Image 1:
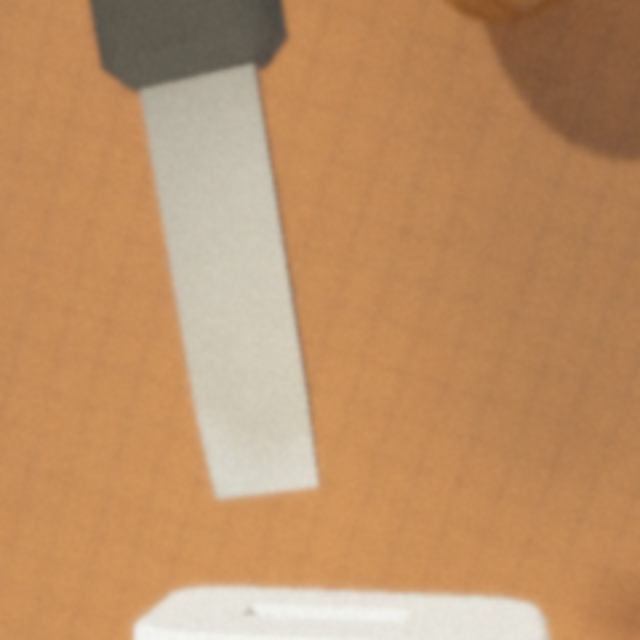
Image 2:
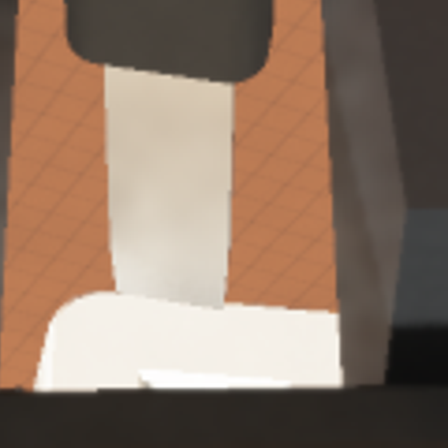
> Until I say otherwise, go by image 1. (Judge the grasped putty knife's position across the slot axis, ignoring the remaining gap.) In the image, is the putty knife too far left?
Yes
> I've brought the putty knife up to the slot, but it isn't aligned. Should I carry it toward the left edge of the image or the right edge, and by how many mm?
The right edge, 5 mm
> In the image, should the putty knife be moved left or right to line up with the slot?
Right
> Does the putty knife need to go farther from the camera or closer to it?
Closer to the camera, by 4 mm.
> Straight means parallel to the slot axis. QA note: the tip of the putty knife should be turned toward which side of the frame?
Left
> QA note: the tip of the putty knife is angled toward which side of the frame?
Right
